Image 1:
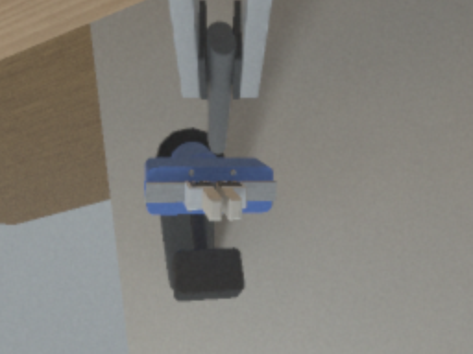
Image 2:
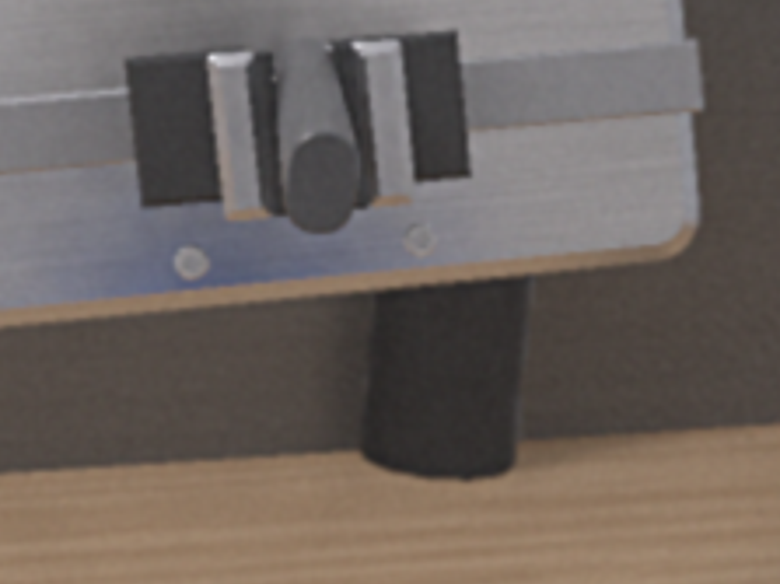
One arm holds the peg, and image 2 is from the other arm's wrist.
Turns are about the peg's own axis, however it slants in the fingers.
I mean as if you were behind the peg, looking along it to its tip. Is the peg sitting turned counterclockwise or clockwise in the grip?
counterclockwise
